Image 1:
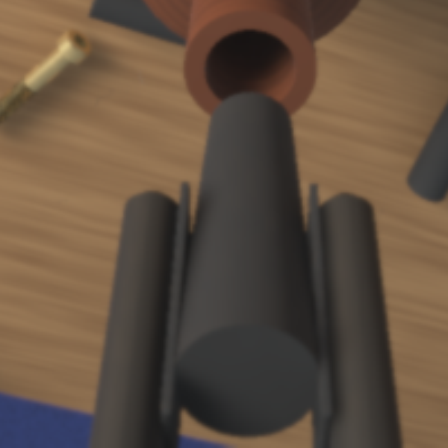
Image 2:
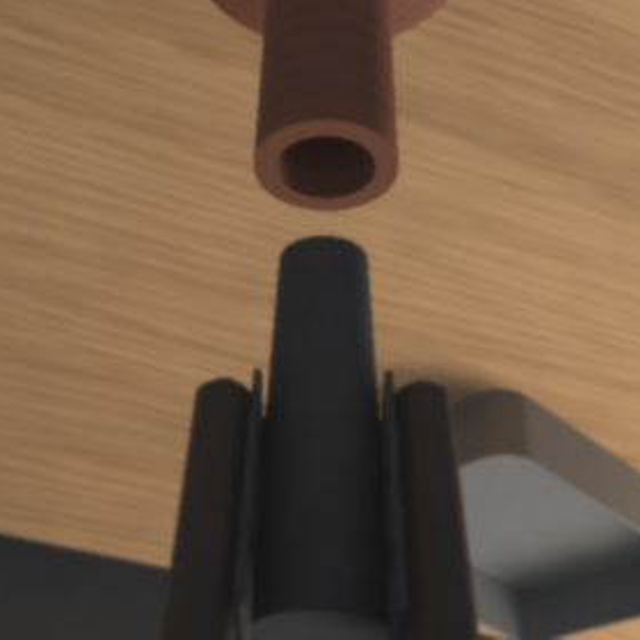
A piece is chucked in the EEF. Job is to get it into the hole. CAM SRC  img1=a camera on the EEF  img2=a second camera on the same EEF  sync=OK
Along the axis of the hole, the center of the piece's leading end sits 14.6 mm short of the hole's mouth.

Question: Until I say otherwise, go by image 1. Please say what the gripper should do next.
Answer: It's lined up and straight, so slide it straight in.
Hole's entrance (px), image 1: x=250, y=70
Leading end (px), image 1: x=250, y=129
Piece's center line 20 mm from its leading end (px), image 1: x=249, y=230
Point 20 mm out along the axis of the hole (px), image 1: x=249, y=151
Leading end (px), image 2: x=323, y=260
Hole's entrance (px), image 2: x=326, y=168
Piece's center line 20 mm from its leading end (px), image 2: x=322, y=418
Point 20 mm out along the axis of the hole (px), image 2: x=324, y=300
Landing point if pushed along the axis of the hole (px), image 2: x=324, y=166
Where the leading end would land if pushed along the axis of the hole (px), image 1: x=251, y=72
